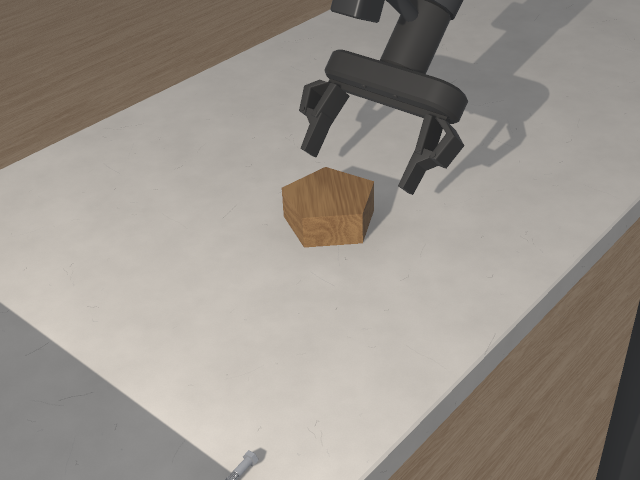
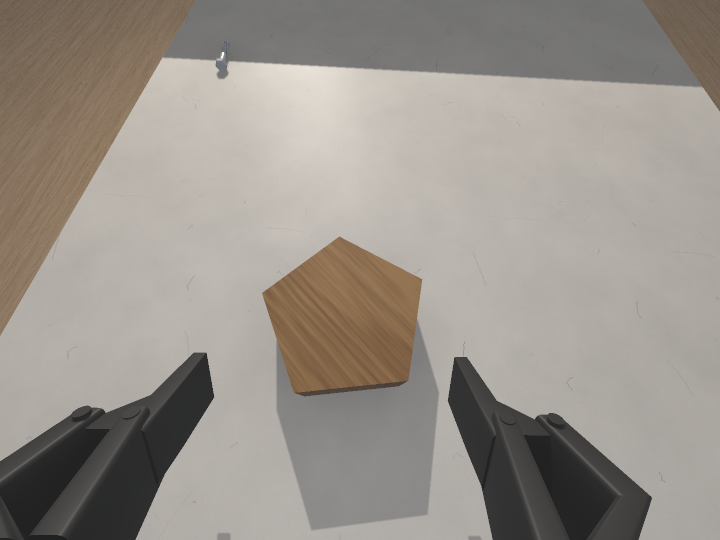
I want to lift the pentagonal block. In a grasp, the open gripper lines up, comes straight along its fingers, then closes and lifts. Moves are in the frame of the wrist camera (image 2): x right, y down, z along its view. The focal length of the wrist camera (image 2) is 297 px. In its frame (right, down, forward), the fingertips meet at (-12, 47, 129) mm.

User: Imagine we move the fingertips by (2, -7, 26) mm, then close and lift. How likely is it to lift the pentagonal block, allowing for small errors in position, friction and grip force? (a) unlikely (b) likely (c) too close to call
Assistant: b
